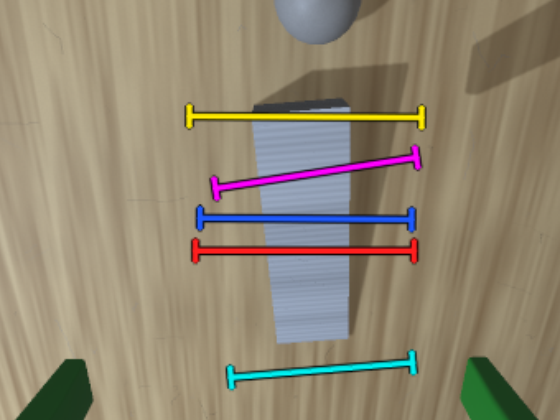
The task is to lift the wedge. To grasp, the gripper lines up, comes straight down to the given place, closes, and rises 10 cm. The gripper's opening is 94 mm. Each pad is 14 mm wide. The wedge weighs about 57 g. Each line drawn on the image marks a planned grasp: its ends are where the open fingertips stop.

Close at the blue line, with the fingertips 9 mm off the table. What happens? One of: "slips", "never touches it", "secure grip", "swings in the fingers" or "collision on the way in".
secure grip
